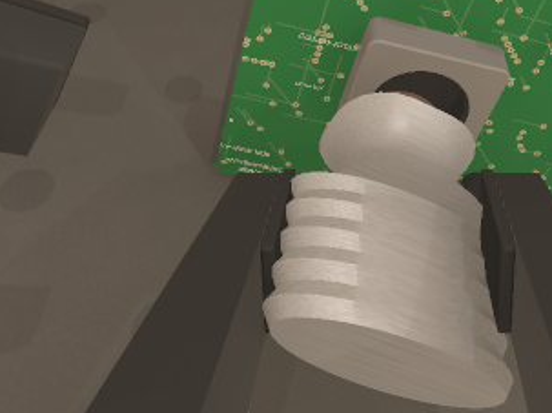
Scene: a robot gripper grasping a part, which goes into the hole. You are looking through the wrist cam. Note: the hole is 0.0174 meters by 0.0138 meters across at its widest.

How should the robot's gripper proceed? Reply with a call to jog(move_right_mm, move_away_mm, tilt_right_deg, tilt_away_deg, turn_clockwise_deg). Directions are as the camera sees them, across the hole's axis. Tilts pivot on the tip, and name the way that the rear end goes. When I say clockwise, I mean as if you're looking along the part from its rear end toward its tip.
jog(4.2, -1.3, 2, 2, -13)

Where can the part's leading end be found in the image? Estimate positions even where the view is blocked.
(397, 123)

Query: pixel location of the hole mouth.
(419, 109)

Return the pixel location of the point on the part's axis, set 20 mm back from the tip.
(395, 222)

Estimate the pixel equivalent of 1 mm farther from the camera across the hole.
3.8

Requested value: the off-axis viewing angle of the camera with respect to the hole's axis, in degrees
46

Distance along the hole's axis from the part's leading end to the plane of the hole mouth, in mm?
2.1 mm

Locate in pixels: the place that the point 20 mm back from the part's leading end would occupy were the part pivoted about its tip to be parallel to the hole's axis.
(399, 225)

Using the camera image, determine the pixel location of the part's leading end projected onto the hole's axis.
(419, 118)

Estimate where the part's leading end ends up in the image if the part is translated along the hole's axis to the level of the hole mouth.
(397, 115)
